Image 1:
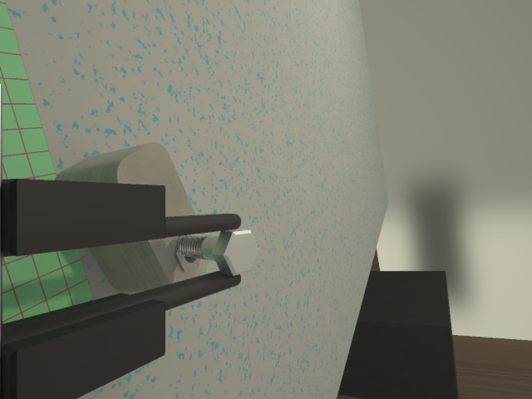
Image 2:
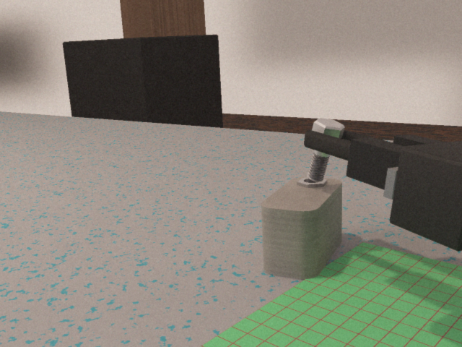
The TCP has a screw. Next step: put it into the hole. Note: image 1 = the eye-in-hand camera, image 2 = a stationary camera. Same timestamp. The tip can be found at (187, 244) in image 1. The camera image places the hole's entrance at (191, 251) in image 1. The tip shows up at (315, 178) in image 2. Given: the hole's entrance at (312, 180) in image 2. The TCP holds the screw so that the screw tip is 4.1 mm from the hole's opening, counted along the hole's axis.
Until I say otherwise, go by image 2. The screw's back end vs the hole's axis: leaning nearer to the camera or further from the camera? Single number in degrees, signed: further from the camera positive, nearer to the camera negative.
-8
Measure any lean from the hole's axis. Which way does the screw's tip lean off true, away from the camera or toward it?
Away
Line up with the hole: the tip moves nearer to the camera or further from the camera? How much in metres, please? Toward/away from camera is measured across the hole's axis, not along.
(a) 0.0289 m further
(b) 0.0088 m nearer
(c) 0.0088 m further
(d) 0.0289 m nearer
c
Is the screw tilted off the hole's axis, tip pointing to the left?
yes
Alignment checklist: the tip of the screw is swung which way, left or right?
left
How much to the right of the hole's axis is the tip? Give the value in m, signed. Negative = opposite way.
0.0021
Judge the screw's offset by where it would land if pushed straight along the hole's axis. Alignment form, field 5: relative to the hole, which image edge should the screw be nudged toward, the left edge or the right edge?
Left edge
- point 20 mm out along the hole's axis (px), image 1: (222, 250)
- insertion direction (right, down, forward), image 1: [-0.89, 0.09, 0.45]
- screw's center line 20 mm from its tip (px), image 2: (322, 152)
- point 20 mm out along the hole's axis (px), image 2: (311, 153)
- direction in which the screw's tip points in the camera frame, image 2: [-0.17, 0.90, 0.40]
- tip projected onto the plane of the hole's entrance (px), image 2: (315, 184)
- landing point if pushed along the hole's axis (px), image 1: (180, 244)
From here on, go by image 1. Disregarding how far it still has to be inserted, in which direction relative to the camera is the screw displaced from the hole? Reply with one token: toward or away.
toward
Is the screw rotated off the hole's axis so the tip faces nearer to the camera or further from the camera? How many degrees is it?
14 degrees further
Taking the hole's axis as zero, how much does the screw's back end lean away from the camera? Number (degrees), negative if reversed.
-14
